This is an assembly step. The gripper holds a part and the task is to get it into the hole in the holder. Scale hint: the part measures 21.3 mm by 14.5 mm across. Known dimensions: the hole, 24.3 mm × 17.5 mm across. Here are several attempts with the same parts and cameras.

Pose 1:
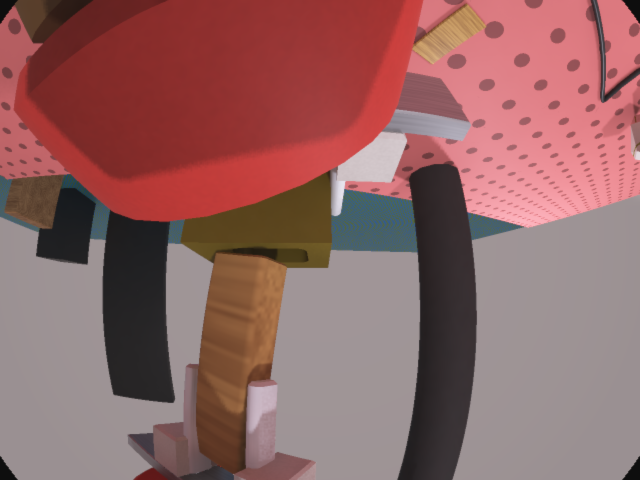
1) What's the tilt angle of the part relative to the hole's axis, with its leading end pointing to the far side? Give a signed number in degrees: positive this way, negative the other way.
-6.4

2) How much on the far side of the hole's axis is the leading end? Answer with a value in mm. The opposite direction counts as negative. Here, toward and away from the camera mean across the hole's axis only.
-2
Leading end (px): [251, 258]

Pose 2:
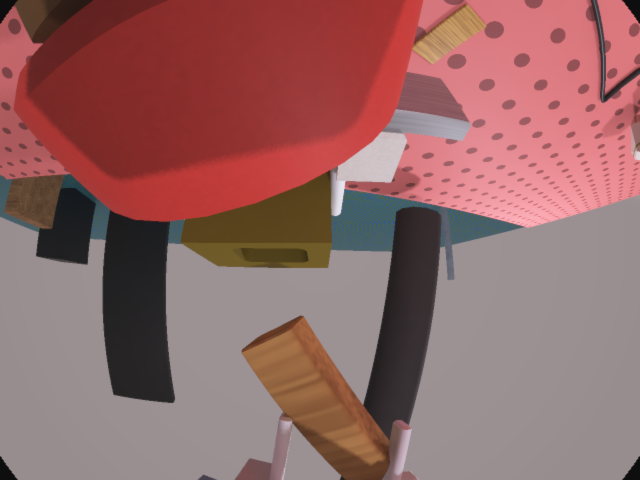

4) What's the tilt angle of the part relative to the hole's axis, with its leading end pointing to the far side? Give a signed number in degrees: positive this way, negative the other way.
-4.5

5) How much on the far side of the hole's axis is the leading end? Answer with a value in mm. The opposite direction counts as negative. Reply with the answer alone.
+2
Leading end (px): [271, 332]

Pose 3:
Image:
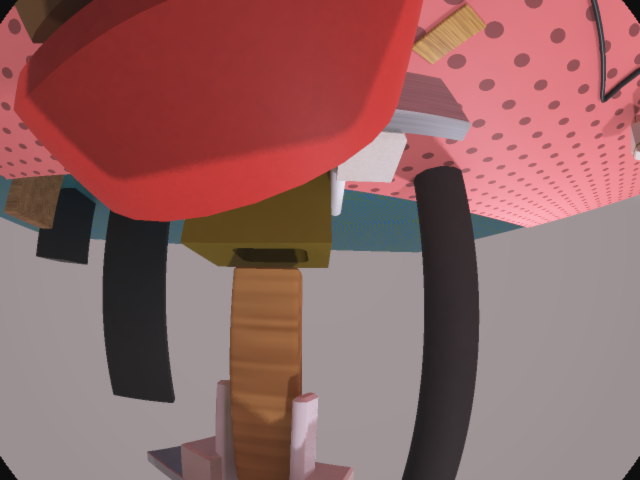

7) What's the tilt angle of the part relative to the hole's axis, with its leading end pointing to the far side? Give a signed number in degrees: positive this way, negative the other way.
0.0

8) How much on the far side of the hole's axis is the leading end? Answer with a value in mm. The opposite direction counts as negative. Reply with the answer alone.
0
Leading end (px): [269, 271]

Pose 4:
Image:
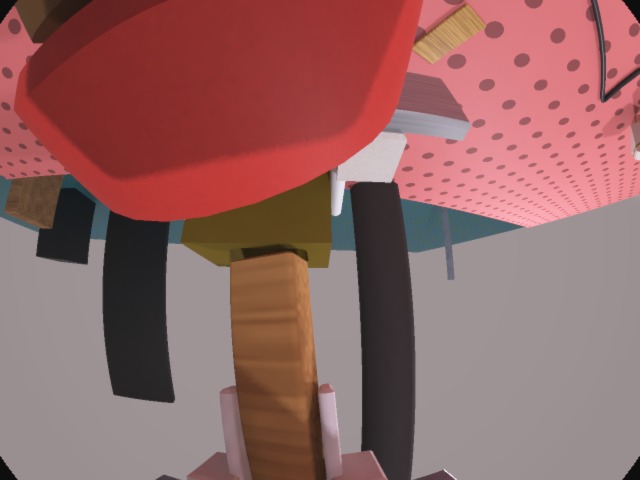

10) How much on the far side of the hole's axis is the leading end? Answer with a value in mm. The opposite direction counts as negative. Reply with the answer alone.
-6
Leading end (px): [268, 261]

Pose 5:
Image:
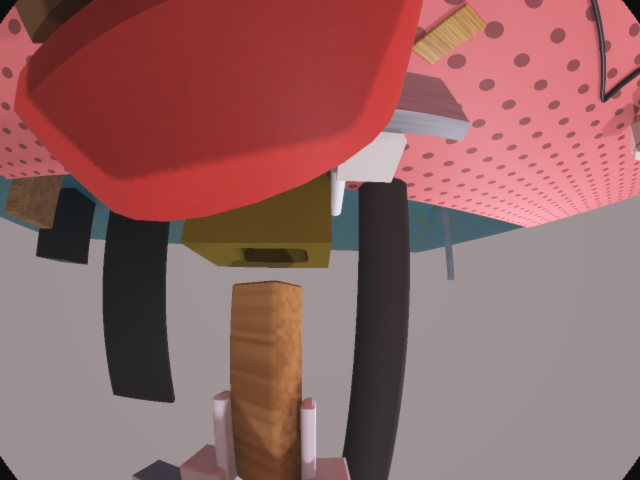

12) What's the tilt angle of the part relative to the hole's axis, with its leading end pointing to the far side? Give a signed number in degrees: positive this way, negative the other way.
0.0

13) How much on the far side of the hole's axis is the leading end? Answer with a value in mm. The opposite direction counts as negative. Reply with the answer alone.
+2
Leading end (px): [266, 285]
